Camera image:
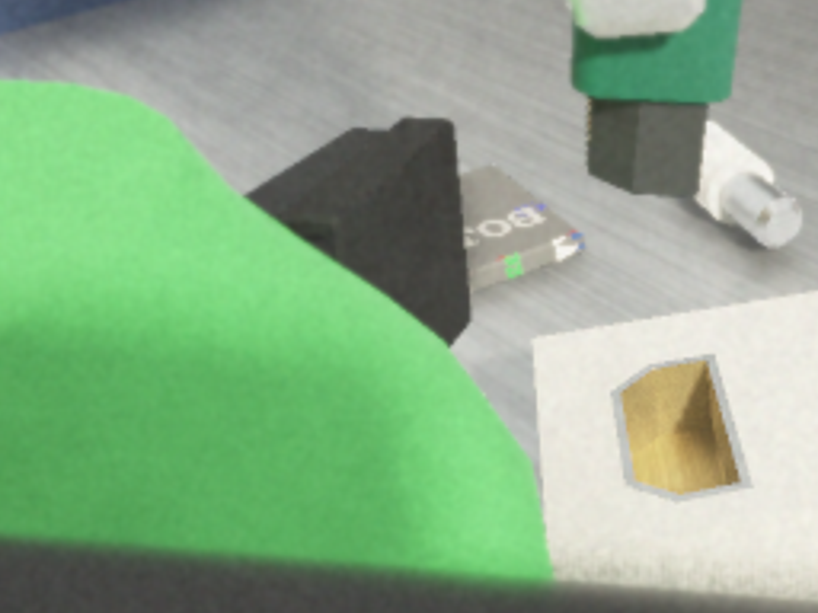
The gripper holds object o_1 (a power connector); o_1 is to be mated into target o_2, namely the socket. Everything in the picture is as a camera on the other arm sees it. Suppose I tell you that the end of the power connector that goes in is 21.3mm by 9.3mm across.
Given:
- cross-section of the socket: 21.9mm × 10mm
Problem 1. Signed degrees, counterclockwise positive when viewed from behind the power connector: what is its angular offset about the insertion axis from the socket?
-4
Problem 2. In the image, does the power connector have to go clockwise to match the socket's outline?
No.
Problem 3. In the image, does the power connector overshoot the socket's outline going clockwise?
Yes.
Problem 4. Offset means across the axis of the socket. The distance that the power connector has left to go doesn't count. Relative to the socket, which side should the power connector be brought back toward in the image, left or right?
Right
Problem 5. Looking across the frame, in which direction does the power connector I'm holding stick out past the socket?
To the left.
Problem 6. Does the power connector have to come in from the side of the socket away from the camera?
No
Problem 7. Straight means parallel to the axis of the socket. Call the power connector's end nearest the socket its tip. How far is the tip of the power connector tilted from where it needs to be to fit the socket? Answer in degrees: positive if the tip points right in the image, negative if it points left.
-10°
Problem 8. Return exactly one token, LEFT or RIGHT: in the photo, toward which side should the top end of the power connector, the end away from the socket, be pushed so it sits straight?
LEFT
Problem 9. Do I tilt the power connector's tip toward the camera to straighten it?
Yes.
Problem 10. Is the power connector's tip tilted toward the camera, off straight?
No.
